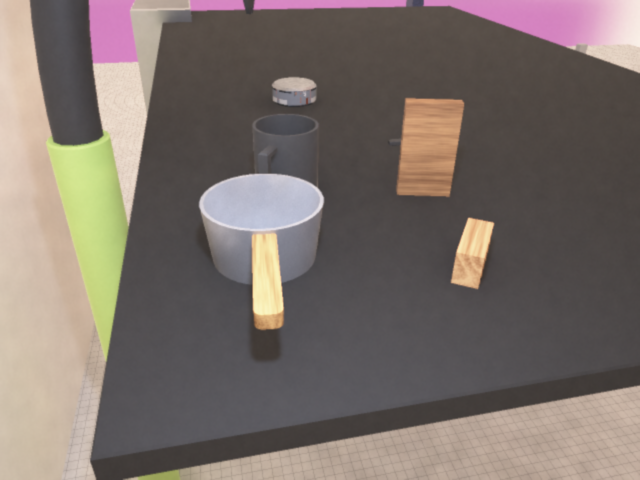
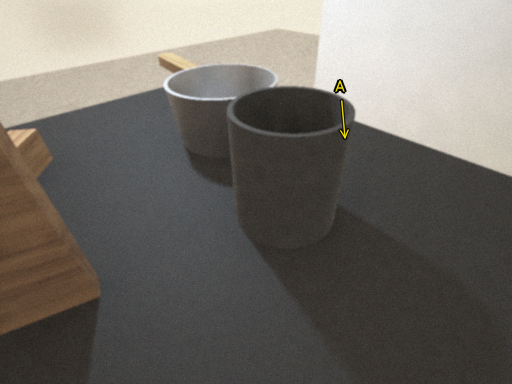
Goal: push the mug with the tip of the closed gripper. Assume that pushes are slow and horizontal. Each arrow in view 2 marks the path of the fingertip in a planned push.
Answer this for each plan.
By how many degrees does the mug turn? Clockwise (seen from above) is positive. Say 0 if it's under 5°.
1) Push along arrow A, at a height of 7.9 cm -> 25
